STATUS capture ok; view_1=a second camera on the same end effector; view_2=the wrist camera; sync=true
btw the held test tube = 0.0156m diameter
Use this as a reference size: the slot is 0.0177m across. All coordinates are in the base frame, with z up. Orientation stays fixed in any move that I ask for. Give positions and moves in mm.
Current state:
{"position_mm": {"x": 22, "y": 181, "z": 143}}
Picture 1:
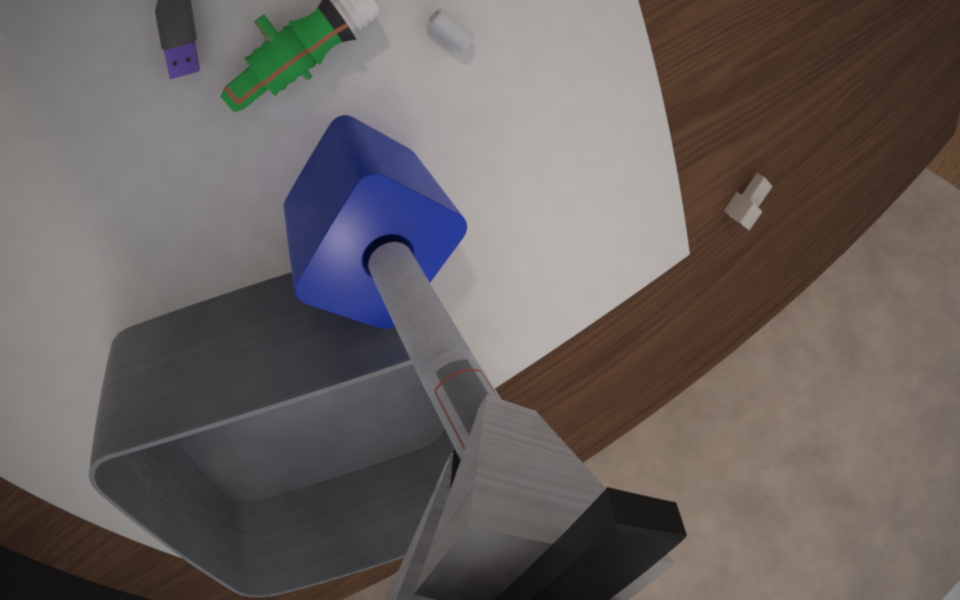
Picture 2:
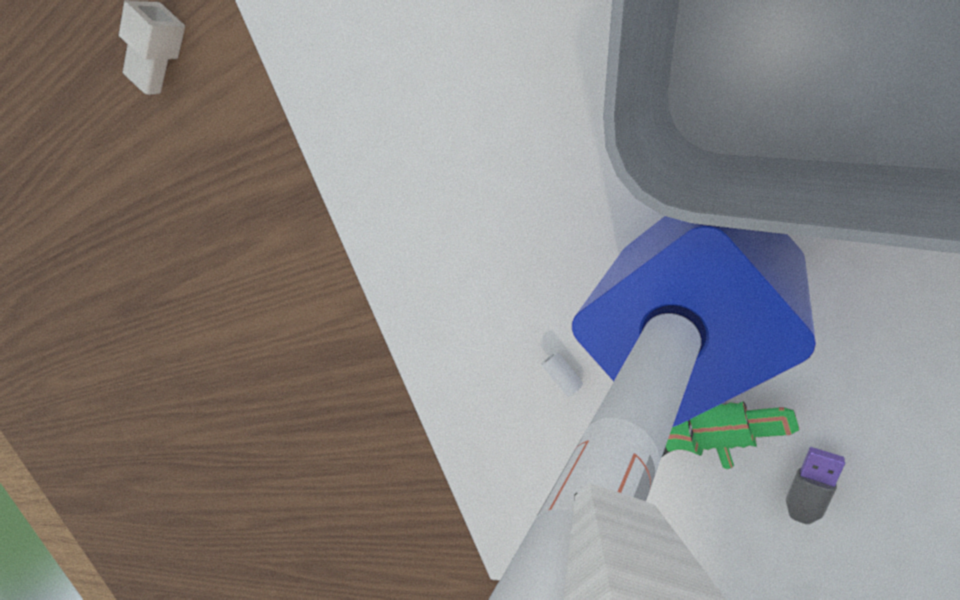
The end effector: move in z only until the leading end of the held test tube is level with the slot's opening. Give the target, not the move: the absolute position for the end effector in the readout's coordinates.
{"x": 22, "y": 181, "z": 141}
